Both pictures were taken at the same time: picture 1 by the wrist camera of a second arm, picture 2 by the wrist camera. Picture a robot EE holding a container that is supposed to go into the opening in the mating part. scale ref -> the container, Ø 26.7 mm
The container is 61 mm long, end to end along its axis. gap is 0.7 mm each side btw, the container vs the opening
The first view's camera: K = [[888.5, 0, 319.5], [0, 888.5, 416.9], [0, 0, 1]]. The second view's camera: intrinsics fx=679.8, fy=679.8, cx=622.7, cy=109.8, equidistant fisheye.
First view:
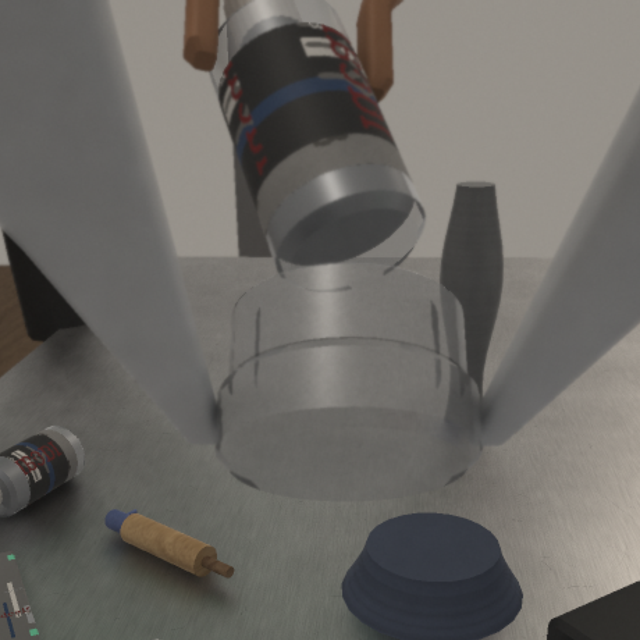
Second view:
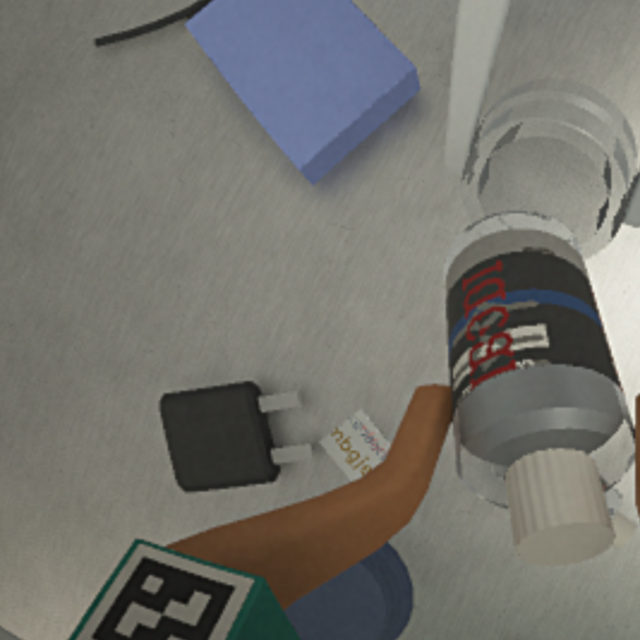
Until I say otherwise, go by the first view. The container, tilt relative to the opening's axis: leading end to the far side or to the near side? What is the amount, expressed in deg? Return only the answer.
1.7 degrees to the near side

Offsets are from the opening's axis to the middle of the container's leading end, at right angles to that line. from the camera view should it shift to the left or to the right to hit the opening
to the left

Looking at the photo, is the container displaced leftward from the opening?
No

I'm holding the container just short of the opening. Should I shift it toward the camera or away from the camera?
I should shift it toward the camera.

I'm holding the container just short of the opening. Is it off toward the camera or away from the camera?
It's off away from the camera.

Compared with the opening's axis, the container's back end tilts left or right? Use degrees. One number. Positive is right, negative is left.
-17.5
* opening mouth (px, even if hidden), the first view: (346, 321)
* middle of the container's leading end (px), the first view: (354, 252)
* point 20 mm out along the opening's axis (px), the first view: (345, 212)
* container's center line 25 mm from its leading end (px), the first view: (311, 140)
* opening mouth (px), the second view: (542, 197)
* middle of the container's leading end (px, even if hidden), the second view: (513, 260)
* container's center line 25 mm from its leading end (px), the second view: (528, 354)
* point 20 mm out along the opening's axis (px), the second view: (525, 247)
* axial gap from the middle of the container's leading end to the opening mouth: 16.2 mm
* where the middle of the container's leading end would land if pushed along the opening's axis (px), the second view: (527, 219)
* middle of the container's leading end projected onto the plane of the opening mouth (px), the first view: (356, 339)
